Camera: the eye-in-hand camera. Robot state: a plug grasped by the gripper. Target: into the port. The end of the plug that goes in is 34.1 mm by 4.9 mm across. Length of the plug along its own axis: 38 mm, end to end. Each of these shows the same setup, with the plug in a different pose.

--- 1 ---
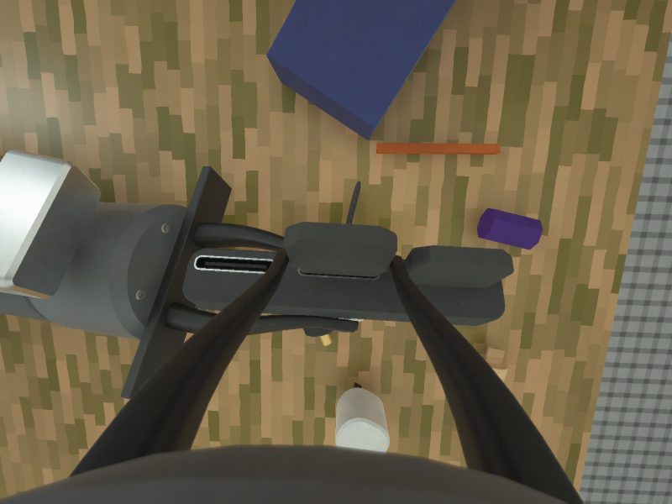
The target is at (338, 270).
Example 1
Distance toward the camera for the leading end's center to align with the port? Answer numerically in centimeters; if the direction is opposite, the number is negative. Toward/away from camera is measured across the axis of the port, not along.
0.0
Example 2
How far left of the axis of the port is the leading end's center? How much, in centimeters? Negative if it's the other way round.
0.0
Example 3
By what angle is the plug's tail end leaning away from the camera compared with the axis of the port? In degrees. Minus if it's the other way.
0
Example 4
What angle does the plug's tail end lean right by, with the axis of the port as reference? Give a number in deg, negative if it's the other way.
0
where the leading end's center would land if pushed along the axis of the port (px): (338, 270)
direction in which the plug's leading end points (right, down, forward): [-0.01, 0.36, 0.93]

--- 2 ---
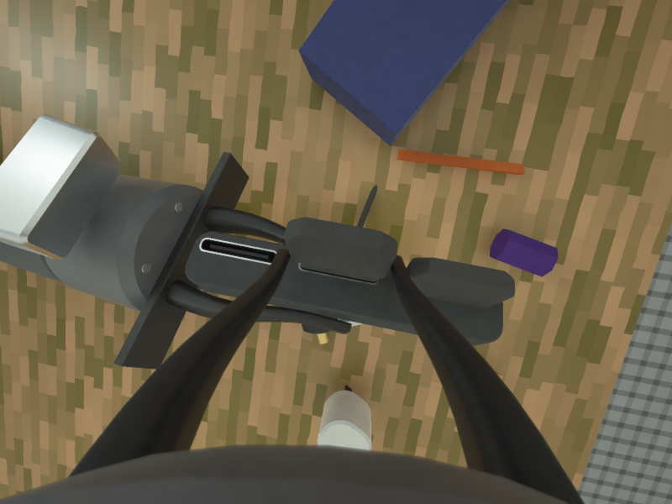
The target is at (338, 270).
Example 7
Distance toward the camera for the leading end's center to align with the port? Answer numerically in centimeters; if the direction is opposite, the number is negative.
0.0
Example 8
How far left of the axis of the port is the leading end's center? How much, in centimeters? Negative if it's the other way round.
0.0
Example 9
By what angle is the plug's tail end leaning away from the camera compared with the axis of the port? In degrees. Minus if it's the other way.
0
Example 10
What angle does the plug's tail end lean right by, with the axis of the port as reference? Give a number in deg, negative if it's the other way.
0
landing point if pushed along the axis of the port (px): (338, 270)
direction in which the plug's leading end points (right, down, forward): [-0.01, 0.36, 0.93]

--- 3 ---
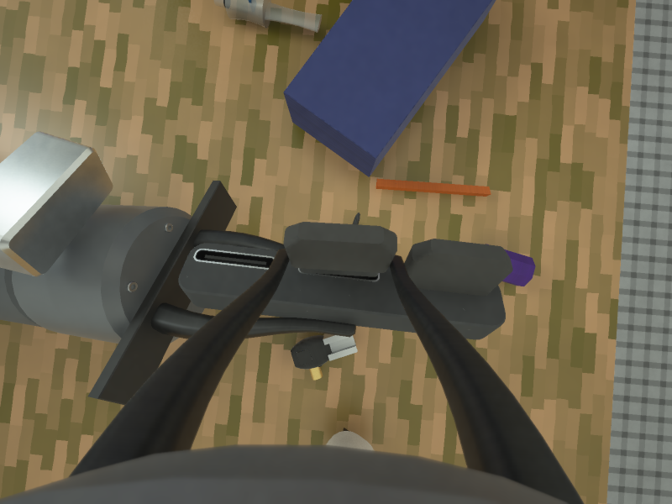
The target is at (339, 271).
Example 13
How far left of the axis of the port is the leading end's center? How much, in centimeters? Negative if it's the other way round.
0.0
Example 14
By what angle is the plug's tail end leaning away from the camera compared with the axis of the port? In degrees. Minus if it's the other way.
-13
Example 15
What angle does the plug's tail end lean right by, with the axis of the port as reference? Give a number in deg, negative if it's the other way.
-1
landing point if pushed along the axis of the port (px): (338, 271)
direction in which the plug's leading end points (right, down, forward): [-0.01, 0.36, 0.93]

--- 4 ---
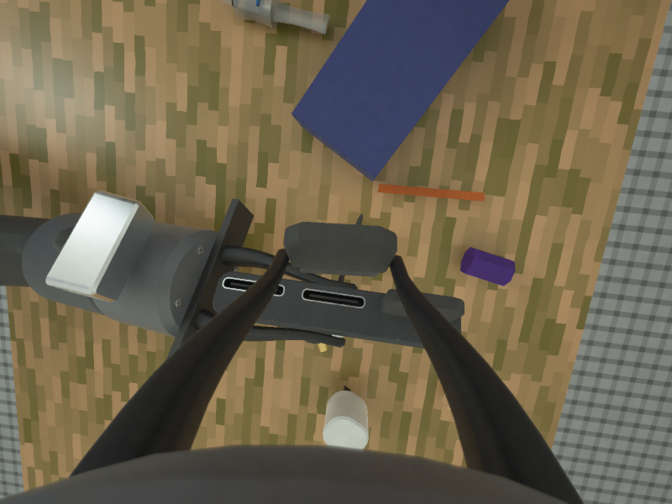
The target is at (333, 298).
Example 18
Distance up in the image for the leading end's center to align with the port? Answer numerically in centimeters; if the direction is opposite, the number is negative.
-0.3
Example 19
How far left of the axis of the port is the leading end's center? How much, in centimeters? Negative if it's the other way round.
-0.2
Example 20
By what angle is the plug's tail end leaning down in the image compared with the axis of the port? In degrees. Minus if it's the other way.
0
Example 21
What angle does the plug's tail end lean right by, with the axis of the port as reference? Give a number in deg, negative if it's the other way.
0
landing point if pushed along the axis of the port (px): (337, 293)
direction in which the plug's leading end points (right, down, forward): [-0.01, 0.36, 0.93]

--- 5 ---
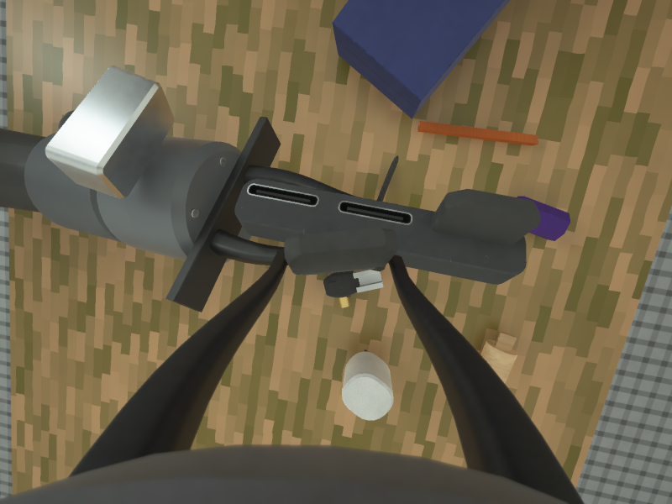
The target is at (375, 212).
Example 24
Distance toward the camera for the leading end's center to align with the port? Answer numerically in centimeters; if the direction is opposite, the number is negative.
-3.1
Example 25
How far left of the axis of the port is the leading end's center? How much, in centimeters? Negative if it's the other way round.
+1.2
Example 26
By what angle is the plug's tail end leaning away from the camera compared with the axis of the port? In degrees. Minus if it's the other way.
-7
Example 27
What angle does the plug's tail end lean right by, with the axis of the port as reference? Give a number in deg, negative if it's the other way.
+2
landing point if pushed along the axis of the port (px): (338, 268)
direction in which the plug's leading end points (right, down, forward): [-0.03, 0.26, 0.96]

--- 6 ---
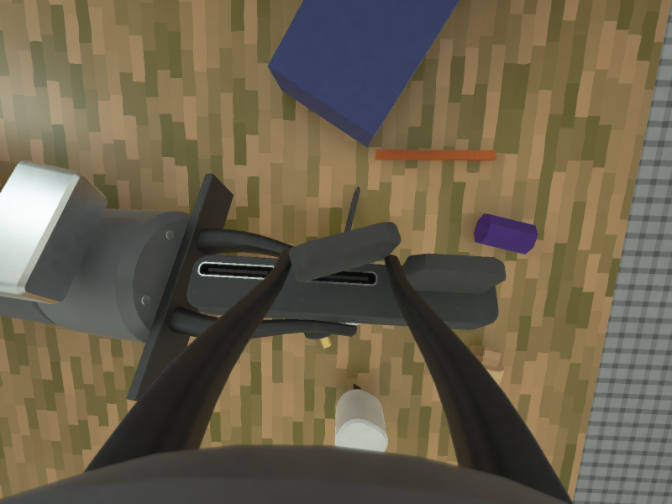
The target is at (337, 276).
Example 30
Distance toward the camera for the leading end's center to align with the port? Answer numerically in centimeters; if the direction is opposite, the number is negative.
+0.2
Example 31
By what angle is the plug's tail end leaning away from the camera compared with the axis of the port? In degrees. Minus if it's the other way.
-6
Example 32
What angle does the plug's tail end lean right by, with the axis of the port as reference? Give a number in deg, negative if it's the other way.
+4
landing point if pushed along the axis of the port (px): (338, 271)
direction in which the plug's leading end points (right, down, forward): [-0.07, 0.26, 0.96]

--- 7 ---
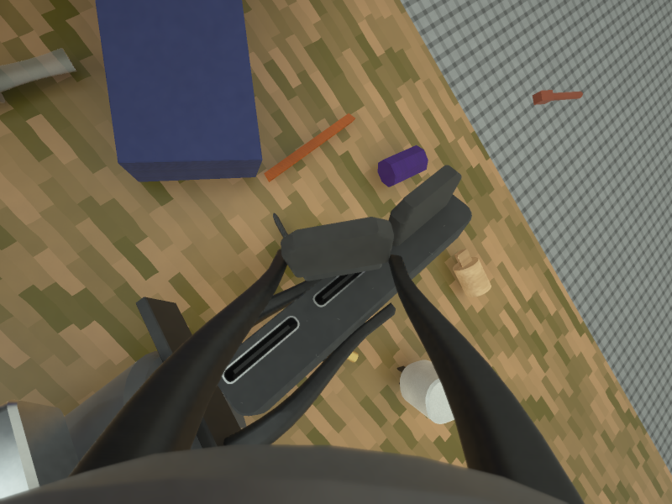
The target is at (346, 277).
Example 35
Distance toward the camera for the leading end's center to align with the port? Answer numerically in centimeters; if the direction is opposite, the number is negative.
+0.2
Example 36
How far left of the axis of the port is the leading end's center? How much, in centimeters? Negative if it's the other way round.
+0.2
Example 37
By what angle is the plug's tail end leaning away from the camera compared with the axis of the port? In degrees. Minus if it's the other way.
-4
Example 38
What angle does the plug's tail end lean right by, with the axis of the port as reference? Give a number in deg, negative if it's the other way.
-4
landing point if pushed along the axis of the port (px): (342, 273)
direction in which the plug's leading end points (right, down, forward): [0.08, 0.37, 0.92]

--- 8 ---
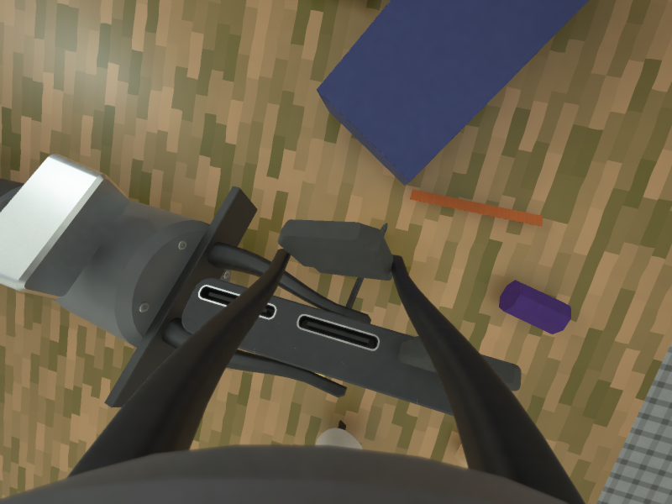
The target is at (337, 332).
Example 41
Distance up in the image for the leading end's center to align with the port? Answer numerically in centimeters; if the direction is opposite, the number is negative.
-2.5
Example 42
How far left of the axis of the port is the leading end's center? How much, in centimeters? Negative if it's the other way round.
-0.7
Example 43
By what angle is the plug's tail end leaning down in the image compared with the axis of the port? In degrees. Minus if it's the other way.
-5
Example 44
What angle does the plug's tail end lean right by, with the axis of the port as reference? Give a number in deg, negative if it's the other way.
-20
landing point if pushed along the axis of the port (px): (352, 276)
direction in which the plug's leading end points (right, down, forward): [0.34, 0.42, 0.84]
